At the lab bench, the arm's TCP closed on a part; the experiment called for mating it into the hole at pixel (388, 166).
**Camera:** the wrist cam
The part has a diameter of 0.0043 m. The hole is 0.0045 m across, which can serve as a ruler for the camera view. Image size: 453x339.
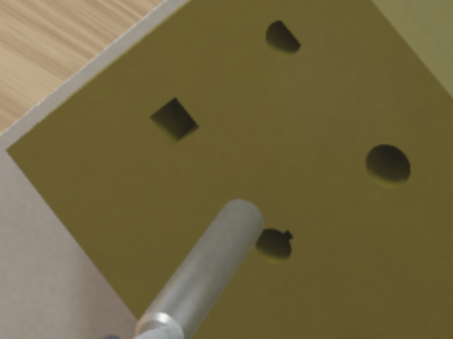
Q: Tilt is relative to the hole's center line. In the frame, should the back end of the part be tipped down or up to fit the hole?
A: down
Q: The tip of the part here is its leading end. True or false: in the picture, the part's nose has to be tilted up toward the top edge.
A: True
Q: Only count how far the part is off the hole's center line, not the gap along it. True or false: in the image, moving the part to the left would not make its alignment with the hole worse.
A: False
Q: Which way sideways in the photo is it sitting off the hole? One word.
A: left
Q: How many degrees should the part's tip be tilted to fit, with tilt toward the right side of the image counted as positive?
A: 4°
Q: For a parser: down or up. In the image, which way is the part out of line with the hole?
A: down
